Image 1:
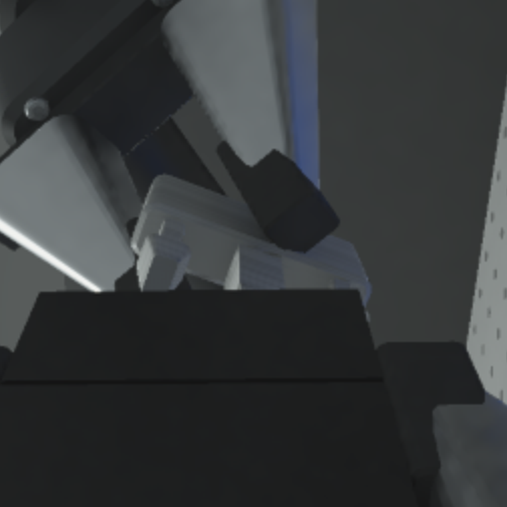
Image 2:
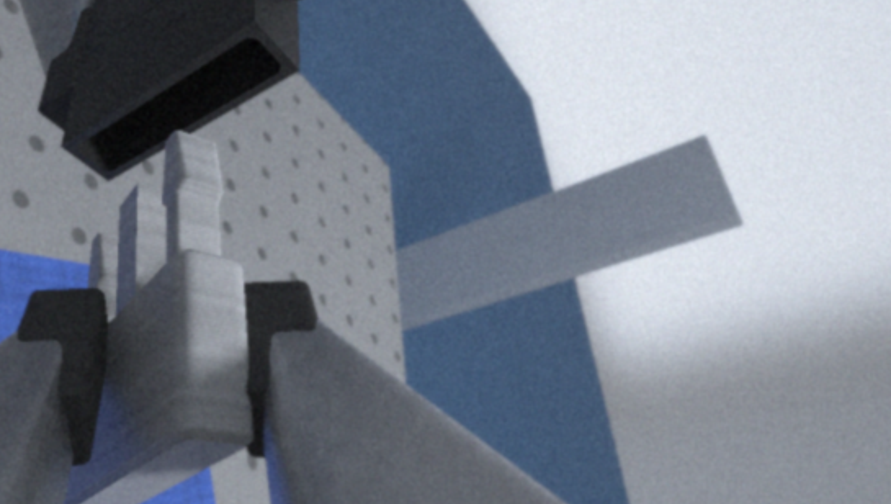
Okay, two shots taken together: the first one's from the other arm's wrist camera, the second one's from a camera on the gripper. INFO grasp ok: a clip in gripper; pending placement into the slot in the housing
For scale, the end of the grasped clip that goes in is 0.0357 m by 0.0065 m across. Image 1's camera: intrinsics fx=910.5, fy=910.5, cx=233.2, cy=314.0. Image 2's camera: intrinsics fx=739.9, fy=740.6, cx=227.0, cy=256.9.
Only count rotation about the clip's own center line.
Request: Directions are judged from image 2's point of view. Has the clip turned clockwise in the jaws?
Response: yes
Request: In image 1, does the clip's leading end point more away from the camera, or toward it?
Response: toward
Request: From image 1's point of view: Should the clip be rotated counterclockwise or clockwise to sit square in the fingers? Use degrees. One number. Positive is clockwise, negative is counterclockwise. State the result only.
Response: +29.2
